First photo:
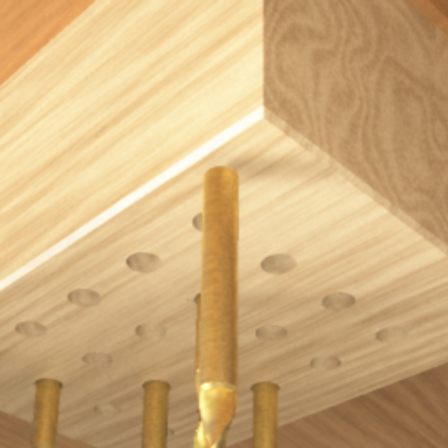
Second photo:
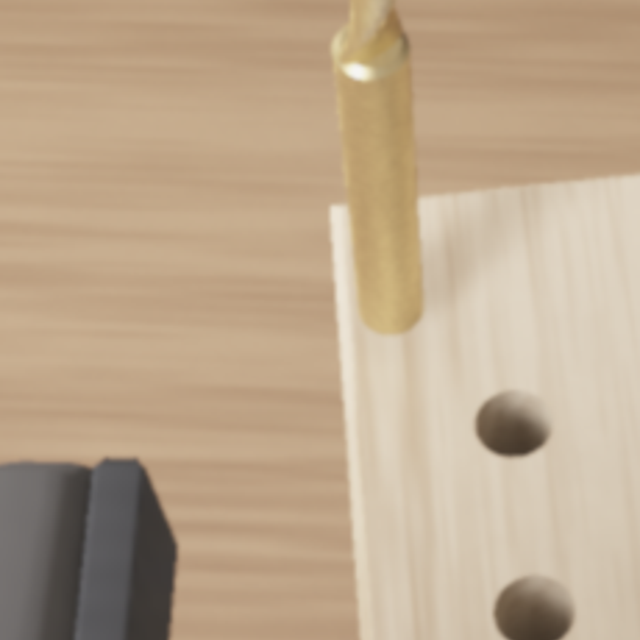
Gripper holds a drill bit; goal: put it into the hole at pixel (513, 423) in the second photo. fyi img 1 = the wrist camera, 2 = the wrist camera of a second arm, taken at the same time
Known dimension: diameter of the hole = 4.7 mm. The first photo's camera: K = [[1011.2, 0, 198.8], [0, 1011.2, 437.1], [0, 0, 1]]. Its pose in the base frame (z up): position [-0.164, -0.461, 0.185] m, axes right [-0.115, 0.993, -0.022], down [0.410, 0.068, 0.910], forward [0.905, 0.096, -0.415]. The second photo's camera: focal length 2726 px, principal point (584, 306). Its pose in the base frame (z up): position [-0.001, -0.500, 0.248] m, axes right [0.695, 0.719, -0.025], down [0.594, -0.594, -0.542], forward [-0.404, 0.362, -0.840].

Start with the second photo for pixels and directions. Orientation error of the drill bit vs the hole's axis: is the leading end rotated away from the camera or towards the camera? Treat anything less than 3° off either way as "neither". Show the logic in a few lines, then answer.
If it were straight, the drill bit would be seen about 33° from end-on
It's seen about 31° from end-on
Its back end leans 33 - 31 = 2° towards the camera, so its leading end points away from the camera
Answer: neither
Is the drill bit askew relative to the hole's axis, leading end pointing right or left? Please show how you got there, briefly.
Leading end at (391, 310)
20 mm back along its center line: (376, 117)
If it were straight, that would be at (359, 107)
The difference has a component of 15.6 px right
At about 18.78 px/mm, that's 15.6 / 18.78 = 0.8 mm
Its back end leans asin(0.8 / 20) = 2° that way, so its leading end points left
Answer: left
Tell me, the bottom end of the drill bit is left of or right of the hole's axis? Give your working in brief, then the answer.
Leading end at (391, 310), hole at (513, 423)
Gap along the axis ≈ 1.1 mm
Pushed straight in, it lands at (392, 320)
Its miss has a component of 107.1 px left
Scale that way ≈ 16.92 px/mm
Offset = 107.1 / 16.92 = 6.3 mm
Answer: left
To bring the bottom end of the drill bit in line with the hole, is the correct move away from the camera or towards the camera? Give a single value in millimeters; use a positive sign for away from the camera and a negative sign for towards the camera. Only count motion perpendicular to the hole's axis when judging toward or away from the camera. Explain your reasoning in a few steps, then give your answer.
The second photo: leading end at (391, 310), hole at (513, 423)
The first photo: leading end at (221, 174), hole at (211, 222)
Let g be the gap along the axis, d the offset away from the second photo's camera, and s the offset to the right in the second photo
s ≈ -6.3 mm
In the second photo it looks 7.4 mm out along the axis: 0.51 g + 0.86 d + 0.03 s = 7.4
In the first photo it looks -5.2 mm out along the axis: 0.8 g - 0.44 d + 0.41 s = -5.2
Solving: g = 1.2 mm, d = 8.1 mm
Answer: -8.1
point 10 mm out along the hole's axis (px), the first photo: (210, 292)
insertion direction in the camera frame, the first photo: [0.02, -0.91, 0.41]
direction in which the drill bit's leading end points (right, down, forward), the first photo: [0.02, -0.93, 0.36]
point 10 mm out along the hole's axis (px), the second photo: (505, 332)
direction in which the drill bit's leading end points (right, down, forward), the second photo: [-0.02, 0.51, 0.86]
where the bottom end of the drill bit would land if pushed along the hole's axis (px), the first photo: (221, 166)
